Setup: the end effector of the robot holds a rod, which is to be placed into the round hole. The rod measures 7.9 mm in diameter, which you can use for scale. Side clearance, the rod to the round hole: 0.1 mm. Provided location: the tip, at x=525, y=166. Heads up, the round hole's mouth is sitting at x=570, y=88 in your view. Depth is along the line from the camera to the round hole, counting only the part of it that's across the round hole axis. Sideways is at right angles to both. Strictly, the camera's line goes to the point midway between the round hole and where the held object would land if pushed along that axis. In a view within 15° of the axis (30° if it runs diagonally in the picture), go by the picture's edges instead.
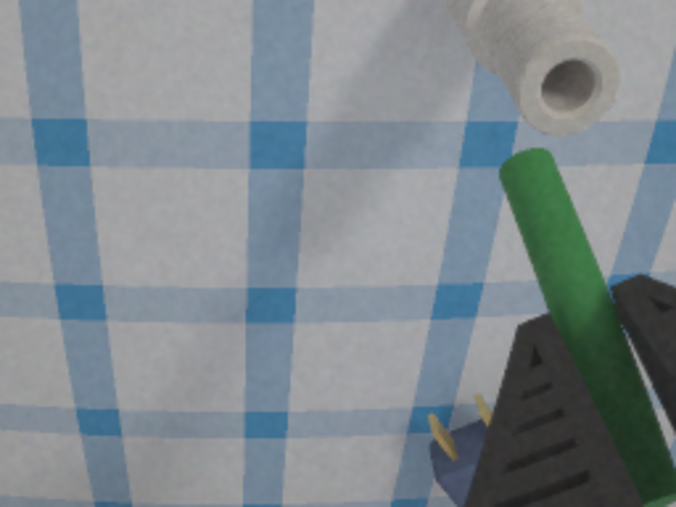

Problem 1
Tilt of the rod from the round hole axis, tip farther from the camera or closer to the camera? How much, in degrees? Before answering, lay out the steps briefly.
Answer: If it were straight, the rod would be seen about 39° from end-on
It's seen about 58° from end-on
Its back end leans 58 - 39 = 19° farther from the camera, so its tip points closer to the camera
Answer: Closer, 19 degrees

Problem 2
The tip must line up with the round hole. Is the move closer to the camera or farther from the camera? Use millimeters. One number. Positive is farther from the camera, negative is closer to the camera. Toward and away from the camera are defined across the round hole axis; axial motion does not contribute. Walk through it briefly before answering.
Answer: Tip at x=525, y=166, round hole at x=570, y=88
Gap along the axis ≈ 3.9 mm
Pushed straight in, it lands at x=517, y=150
Its miss has a component of 25.6 px farther from the camera
Scale that way ≈ 5.76 px/mm
Offset = 25.6 / 5.76 = 4.4 mm
Answer: -4.4
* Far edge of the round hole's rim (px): x=581, y=109
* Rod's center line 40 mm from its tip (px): x=627, y=435
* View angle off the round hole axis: 36 degrees
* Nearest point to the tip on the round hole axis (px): x=579, y=103
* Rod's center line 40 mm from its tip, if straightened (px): x=629, y=381
